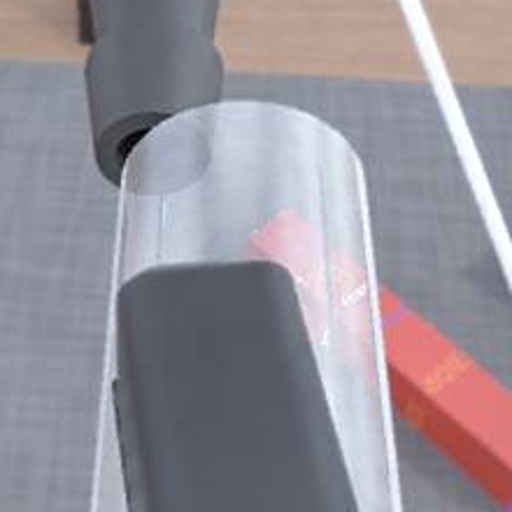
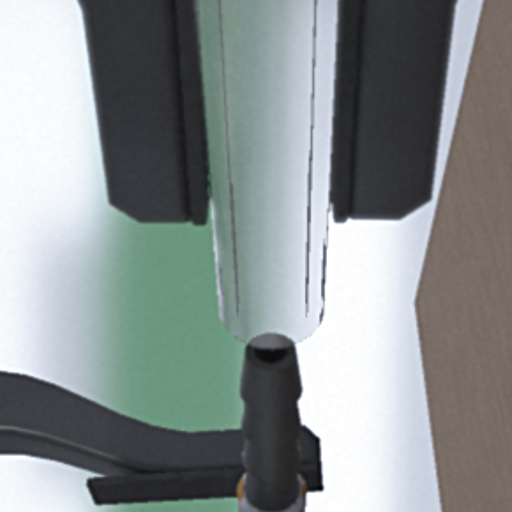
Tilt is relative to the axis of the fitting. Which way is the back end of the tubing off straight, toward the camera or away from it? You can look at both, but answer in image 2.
Toward the camera, by 2.1°.
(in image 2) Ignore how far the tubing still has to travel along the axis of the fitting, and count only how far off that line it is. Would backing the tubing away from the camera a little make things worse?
Yes
